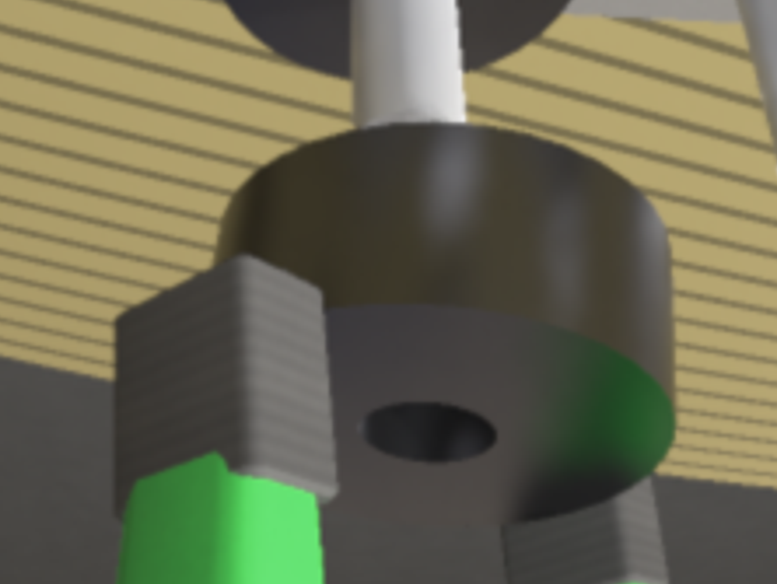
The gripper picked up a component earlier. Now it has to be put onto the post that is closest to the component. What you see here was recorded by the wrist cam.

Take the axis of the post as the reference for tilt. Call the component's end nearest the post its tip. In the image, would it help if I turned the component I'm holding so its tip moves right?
No

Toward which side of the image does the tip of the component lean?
Right

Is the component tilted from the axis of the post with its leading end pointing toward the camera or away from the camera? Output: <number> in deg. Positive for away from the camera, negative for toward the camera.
3

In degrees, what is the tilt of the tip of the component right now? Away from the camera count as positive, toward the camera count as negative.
+3°

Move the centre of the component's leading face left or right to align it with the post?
Left

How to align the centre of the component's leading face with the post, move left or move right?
Left
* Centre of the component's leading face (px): x=443, y=264
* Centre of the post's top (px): x=409, y=145
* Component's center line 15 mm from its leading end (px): x=430, y=409
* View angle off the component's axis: 57 deg
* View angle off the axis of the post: 54 deg
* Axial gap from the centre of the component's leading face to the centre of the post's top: 14 mm
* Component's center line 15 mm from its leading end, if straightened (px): x=448, y=412
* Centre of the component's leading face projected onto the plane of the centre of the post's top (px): x=437, y=142
